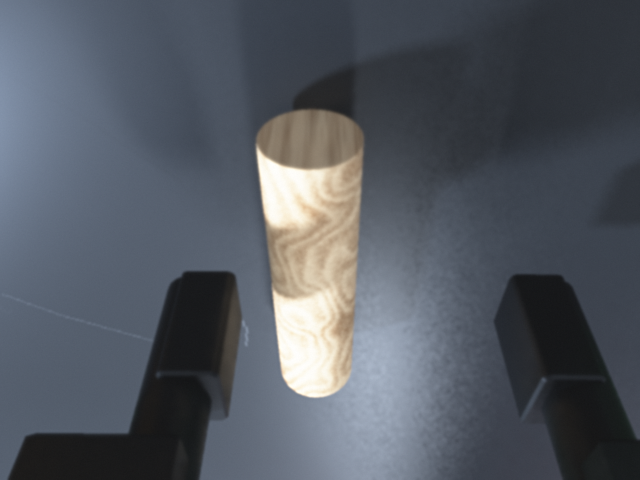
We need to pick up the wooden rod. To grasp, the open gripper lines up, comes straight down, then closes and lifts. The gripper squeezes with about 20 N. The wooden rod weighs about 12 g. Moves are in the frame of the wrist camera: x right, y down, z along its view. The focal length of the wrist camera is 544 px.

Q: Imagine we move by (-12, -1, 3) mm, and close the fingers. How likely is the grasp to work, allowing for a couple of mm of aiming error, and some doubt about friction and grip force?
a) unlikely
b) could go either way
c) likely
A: b
